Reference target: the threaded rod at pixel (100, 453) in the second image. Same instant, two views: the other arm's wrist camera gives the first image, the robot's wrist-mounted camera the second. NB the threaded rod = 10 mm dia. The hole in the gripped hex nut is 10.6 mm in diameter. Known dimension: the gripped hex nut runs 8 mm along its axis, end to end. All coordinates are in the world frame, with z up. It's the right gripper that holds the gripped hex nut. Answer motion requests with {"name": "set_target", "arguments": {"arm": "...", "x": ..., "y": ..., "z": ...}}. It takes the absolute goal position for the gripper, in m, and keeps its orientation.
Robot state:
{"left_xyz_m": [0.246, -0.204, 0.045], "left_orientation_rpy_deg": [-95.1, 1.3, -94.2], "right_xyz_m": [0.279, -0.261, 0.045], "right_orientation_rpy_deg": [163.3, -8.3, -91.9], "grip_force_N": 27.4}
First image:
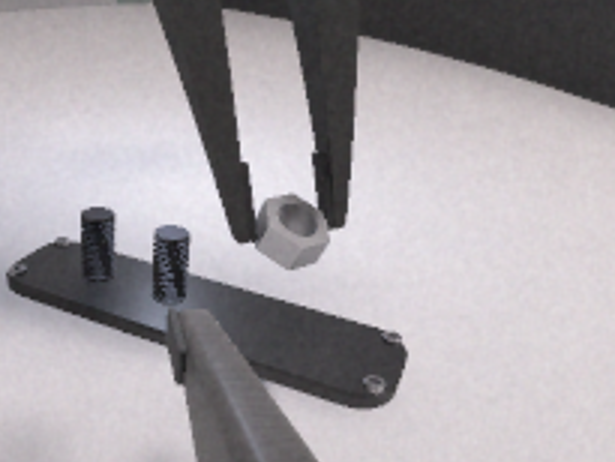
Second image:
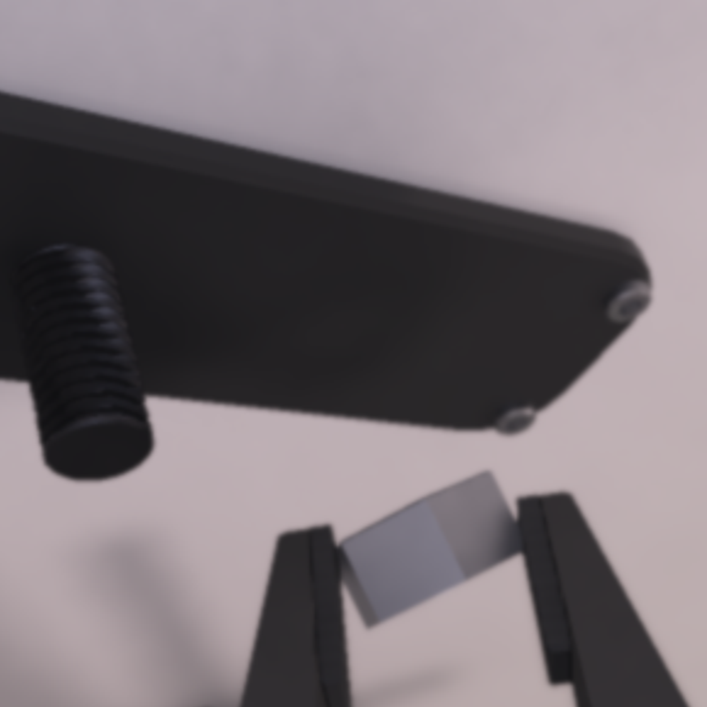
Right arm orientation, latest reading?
[163.3, -8.3, -91.9]
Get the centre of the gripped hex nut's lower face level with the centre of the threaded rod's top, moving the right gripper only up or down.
{"name": "set_target", "arguments": {"arm": "right", "x": 0.279, "y": -0.261, "z": 0.041}}
